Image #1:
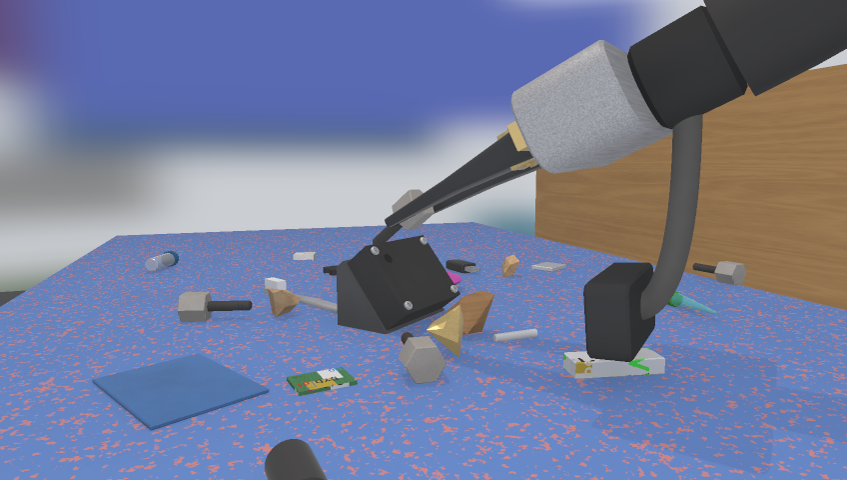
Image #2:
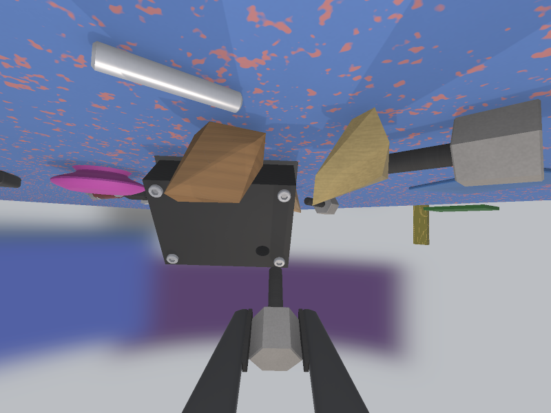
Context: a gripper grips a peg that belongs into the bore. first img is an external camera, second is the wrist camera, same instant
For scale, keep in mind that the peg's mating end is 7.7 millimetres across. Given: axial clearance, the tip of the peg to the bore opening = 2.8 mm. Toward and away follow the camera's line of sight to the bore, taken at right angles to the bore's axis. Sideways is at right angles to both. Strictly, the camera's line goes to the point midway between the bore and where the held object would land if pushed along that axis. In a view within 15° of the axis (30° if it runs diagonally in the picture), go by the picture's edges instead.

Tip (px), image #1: (375,244)
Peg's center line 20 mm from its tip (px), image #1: (393,227)
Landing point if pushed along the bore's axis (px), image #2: (275,265)
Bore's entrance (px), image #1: (388,258)
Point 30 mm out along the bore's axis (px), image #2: (260,295)
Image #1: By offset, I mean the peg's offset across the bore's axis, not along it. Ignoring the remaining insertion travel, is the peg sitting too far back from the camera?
No.
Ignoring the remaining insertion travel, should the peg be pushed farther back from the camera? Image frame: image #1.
Yes.
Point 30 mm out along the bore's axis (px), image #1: (415,234)
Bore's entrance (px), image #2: (262,251)
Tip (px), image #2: (275,269)
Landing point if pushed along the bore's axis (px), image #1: (373,246)
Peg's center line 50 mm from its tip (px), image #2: (275,357)
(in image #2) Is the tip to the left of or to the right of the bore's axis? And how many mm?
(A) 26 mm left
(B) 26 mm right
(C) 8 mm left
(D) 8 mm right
D
